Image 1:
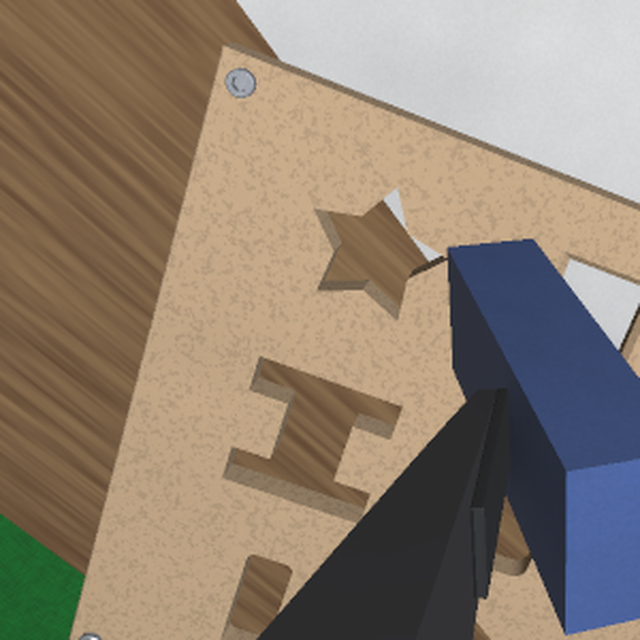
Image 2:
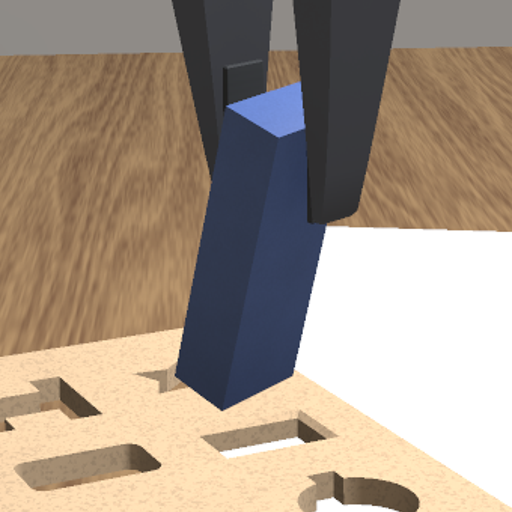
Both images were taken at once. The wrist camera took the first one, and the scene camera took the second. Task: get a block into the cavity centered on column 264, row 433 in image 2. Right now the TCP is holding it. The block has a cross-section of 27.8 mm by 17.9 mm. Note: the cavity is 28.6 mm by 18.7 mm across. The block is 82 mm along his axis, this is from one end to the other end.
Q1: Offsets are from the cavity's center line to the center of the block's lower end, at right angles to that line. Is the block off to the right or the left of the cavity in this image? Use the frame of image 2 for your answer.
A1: The left
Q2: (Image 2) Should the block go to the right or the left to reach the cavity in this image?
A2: The right
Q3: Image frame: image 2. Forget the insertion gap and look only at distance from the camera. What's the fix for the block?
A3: Move it toward the camera.
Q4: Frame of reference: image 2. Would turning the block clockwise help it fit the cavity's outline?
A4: Yes.
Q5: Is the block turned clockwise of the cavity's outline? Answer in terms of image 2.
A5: No.
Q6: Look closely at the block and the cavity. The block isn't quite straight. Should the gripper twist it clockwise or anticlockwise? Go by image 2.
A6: clockwise
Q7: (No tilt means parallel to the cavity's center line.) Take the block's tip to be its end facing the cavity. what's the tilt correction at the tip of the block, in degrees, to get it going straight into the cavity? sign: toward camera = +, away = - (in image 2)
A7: +16°
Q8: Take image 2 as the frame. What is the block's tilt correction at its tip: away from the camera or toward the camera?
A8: The tip needs 16° toward the camera.
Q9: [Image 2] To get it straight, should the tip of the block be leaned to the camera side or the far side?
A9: Lean it 16° to the camera side.
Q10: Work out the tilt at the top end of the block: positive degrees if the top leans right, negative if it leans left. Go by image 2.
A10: +11°
